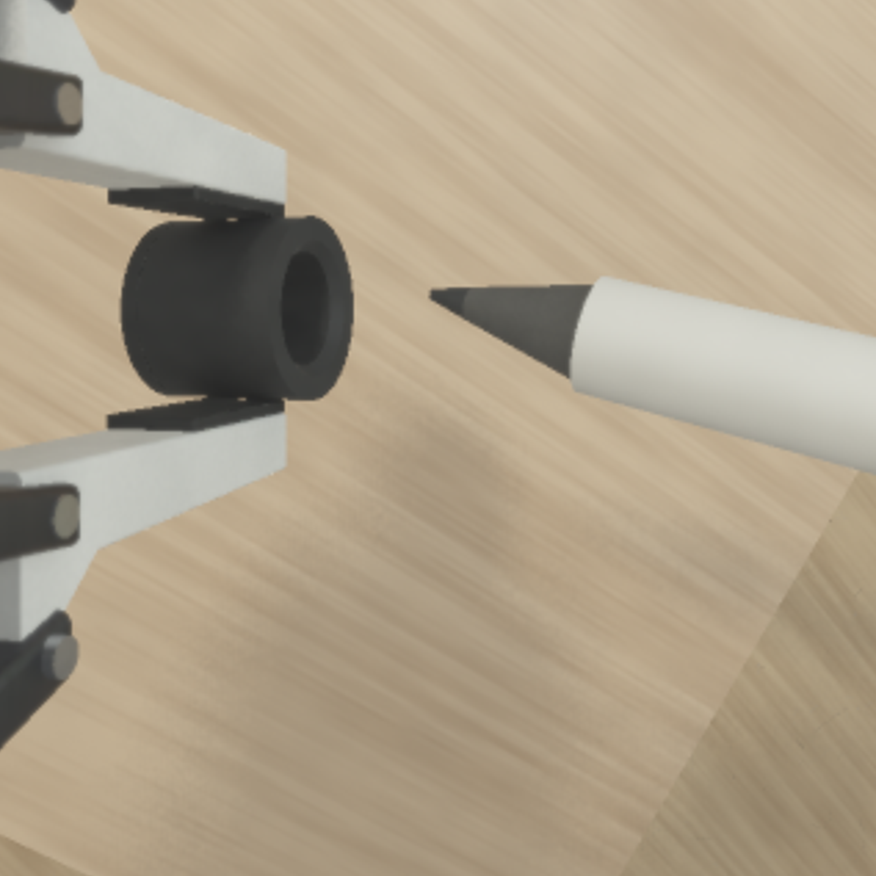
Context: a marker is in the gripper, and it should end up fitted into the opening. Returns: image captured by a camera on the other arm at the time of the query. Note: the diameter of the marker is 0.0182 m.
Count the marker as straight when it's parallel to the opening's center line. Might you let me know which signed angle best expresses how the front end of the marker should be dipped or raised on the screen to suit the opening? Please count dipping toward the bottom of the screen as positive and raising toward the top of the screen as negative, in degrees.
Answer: +13°

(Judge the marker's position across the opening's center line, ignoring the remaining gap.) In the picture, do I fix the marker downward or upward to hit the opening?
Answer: Fix it downward in the picture.

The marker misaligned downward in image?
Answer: No

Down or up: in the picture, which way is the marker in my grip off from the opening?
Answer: up

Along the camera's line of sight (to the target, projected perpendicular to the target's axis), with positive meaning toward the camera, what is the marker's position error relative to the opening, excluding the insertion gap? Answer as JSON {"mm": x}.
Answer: {"mm": -3}

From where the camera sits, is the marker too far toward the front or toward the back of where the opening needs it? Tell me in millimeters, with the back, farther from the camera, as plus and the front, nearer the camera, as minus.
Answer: +3 mm

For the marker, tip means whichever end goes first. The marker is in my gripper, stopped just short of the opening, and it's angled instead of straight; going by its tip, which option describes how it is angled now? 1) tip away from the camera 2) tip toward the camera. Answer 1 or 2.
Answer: 1
